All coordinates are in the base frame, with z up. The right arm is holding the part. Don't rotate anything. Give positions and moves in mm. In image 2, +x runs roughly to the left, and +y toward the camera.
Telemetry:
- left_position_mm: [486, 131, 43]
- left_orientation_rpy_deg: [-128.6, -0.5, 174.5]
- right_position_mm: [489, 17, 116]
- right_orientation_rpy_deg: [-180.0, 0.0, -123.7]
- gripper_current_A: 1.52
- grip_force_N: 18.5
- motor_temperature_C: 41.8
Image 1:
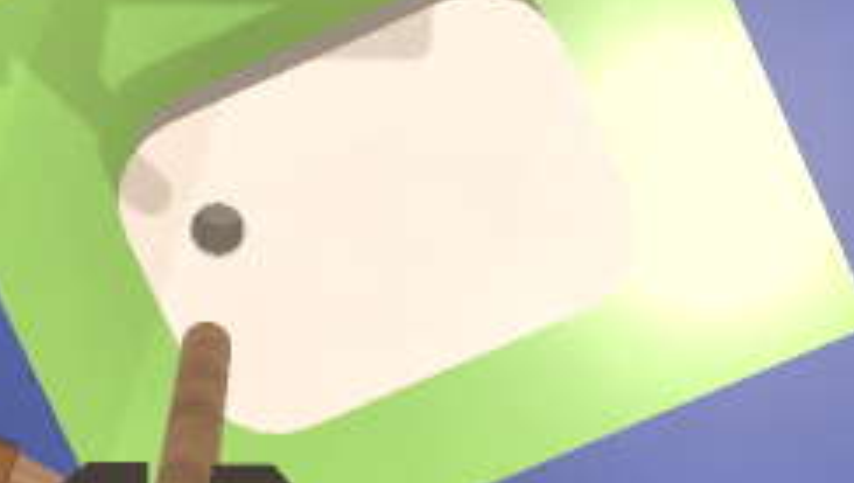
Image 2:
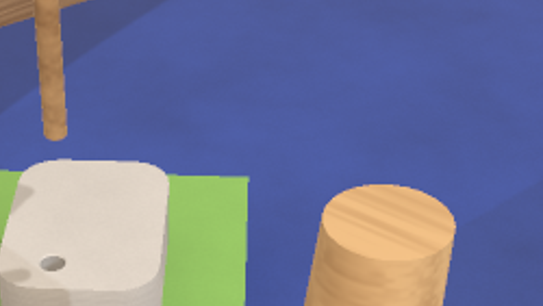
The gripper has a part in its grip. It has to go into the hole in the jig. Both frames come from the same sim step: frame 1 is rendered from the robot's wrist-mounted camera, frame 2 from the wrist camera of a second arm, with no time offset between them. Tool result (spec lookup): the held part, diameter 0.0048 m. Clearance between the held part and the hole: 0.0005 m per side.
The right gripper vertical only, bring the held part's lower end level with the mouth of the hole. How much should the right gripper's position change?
[0, 0, -33]
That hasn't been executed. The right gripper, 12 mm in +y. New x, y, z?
[489, 29, 116]
